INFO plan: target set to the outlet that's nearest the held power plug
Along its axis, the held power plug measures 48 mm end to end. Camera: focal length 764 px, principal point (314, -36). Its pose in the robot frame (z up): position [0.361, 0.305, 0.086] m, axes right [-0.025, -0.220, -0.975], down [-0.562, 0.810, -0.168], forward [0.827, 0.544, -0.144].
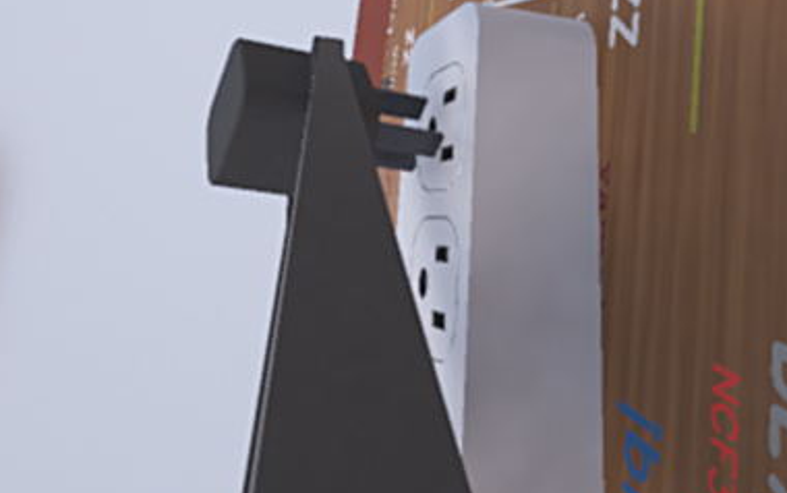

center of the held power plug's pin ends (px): (423, 143)
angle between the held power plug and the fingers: 81°
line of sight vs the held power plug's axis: 63°
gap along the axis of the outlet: 1.7 mm
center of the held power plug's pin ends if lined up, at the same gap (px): (433, 126)
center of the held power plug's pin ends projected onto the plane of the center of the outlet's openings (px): (430, 144)
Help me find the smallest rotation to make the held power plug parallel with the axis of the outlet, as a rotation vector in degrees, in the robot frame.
[-7, 5, 0]
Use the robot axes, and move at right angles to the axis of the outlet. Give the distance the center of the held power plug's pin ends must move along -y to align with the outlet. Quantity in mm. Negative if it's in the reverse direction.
7.1
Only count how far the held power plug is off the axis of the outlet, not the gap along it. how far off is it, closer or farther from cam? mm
farther, 5.8 mm
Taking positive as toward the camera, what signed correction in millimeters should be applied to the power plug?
+5.8 mm
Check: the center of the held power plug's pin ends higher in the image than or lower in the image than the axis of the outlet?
lower
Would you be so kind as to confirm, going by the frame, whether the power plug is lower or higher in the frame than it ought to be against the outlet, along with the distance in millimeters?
Lower, 4.3 mm
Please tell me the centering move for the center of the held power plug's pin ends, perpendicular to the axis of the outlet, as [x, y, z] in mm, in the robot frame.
[-1.1, -7.1, 0.0]
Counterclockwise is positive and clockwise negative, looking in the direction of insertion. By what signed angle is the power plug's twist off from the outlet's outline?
+44°
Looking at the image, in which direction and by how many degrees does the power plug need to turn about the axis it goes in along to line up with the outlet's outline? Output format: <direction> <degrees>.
clockwise 44
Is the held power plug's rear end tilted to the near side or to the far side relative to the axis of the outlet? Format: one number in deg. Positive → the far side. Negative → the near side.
-9
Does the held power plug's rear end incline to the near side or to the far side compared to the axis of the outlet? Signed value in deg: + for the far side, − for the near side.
-9
